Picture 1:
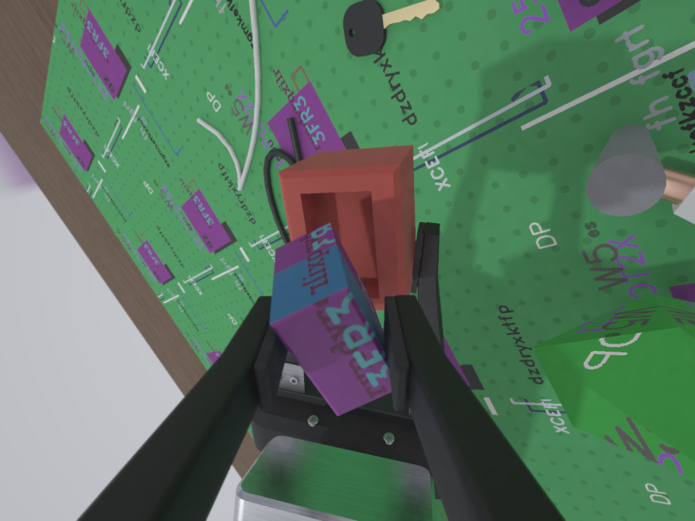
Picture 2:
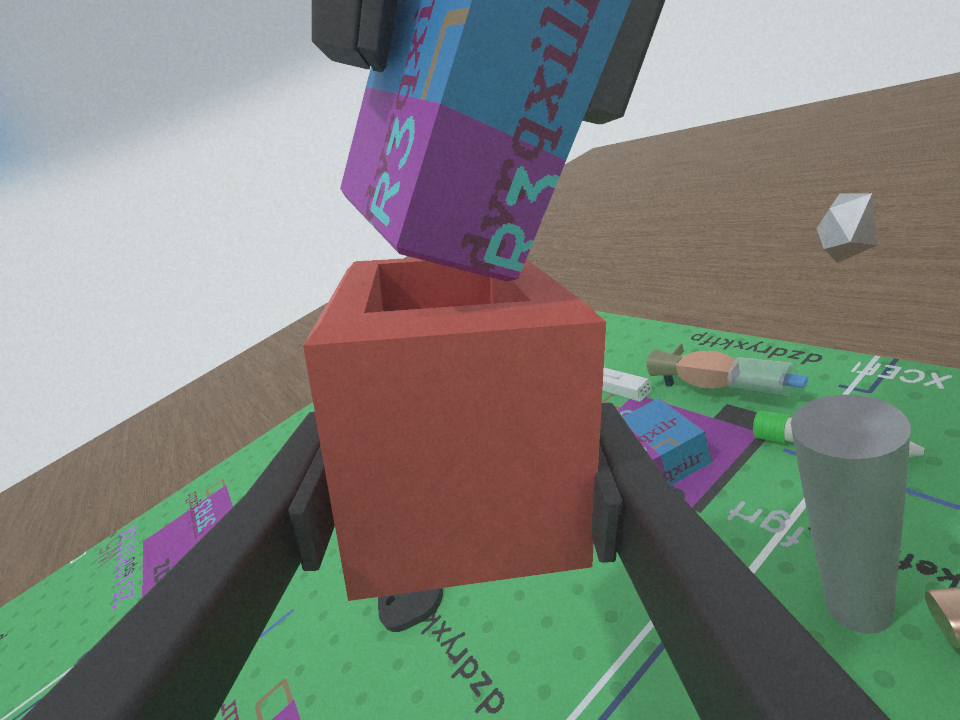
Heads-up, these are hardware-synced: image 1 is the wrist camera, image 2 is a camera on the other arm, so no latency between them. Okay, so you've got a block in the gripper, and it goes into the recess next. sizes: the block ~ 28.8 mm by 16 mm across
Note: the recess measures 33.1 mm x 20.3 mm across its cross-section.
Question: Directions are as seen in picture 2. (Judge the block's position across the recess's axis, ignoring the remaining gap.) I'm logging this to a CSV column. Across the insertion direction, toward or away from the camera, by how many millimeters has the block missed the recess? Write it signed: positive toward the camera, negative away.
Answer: 5.5

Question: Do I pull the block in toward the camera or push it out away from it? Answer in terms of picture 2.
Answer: Push it out away from the camera, 5.5 mm.

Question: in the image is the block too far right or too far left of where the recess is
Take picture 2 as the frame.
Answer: too far left

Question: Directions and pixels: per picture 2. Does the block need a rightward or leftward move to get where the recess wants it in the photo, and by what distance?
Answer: Rightward, 2.7 mm

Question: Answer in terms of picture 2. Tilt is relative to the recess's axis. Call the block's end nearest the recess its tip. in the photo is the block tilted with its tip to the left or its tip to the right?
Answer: left

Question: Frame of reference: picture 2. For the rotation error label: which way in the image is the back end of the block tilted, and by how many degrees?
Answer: Right, 22°

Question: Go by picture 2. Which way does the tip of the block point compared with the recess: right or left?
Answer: Left

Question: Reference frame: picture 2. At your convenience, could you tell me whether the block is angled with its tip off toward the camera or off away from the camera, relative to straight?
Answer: Away
